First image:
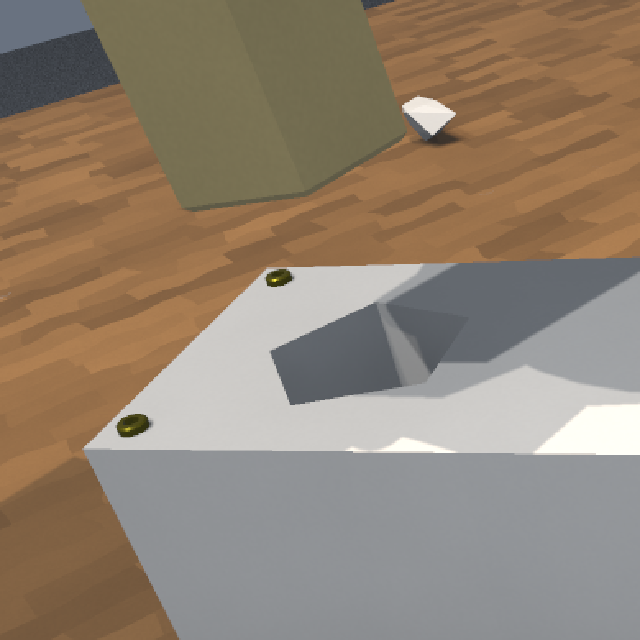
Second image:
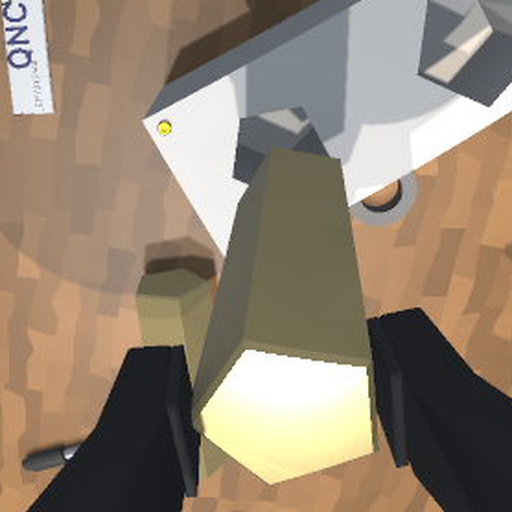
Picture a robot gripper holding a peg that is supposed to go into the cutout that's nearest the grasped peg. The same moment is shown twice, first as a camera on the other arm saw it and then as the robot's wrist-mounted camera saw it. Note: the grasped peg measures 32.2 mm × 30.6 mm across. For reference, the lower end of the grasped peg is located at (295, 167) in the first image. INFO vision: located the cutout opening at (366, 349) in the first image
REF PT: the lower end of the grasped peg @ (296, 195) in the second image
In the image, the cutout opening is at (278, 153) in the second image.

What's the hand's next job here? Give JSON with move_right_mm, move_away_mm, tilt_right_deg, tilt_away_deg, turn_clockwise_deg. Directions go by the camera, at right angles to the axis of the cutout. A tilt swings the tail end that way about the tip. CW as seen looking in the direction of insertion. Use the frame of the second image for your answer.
{"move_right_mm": -2.3, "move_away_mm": -4.6, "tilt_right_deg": 6, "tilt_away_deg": -2, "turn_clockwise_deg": -21}
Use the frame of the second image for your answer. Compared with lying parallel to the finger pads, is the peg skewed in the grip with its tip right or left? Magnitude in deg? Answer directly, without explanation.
right, 7°
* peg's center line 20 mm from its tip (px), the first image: (235, 22)
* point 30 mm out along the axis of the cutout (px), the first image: (310, 170)
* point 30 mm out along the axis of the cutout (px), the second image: (284, 180)
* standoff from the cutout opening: 32.5 mm
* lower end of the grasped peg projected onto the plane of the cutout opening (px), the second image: (288, 164)
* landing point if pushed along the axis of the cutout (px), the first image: (359, 365)
